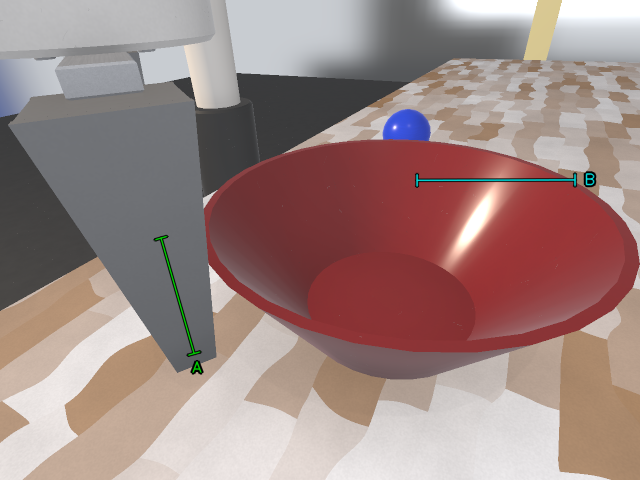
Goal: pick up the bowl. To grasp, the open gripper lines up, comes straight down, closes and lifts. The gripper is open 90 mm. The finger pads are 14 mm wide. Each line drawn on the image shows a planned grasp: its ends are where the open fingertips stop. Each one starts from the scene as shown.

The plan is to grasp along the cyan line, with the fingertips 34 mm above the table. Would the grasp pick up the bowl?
No

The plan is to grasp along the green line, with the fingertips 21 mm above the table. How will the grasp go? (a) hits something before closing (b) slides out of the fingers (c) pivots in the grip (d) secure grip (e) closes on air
e

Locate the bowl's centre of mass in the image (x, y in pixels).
[391, 263]
